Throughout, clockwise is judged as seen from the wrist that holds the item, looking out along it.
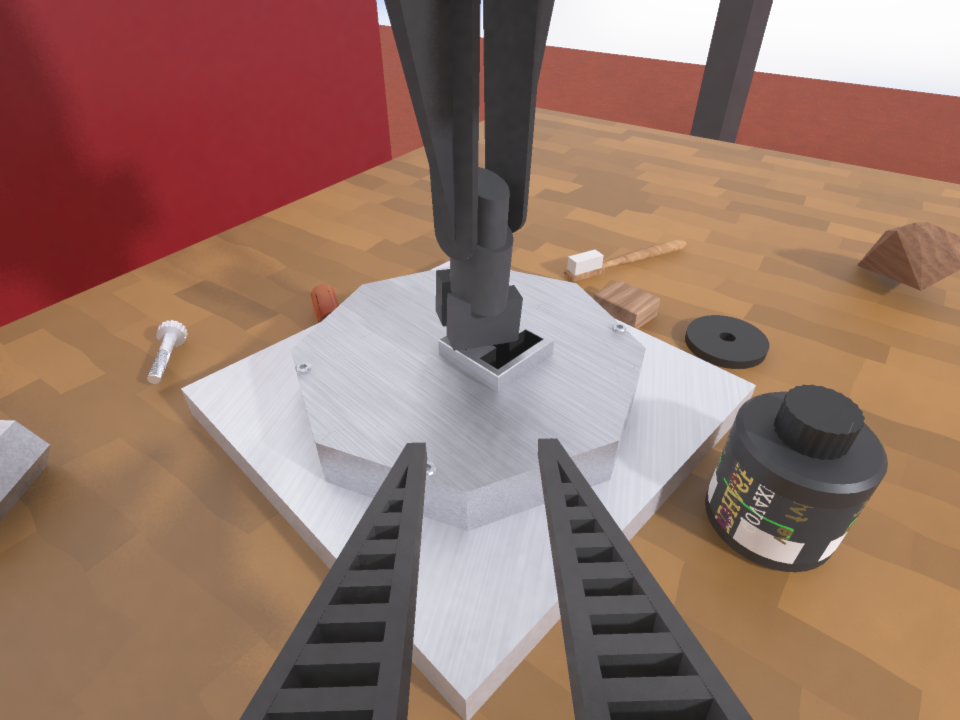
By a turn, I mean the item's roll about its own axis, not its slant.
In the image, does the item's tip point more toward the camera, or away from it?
Away
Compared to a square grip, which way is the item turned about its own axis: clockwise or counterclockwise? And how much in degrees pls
Clockwise, 32°
